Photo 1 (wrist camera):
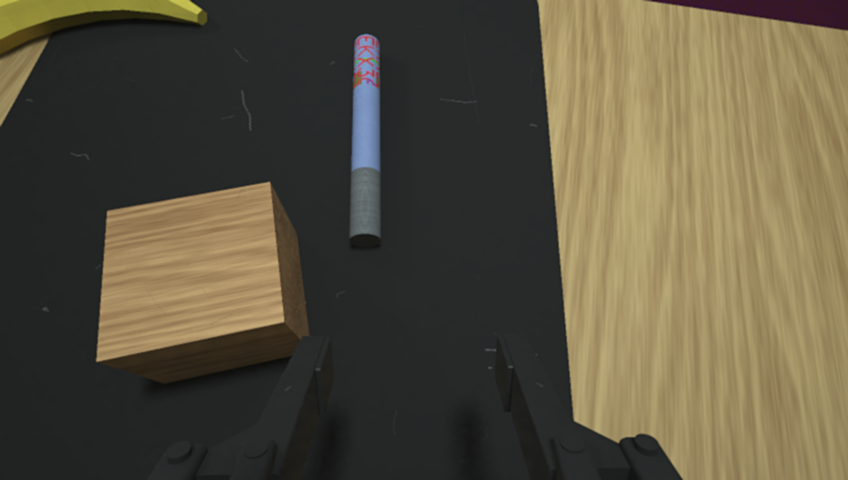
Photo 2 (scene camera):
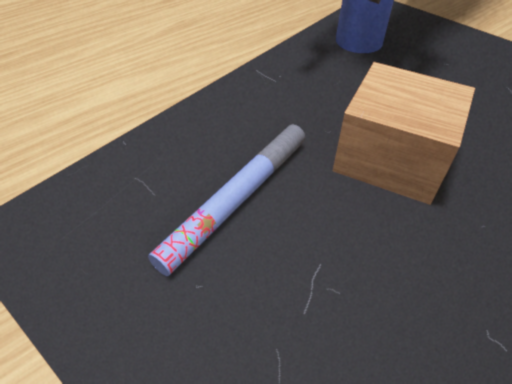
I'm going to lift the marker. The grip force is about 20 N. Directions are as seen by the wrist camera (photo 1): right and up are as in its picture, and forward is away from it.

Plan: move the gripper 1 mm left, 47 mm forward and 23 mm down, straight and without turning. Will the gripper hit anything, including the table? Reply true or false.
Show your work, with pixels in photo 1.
Path of the gripper's tip: (414, 356) to (414, 383)
Height above the table: 84 mm to 32 mm
Nothing is in the way.
Answer: false
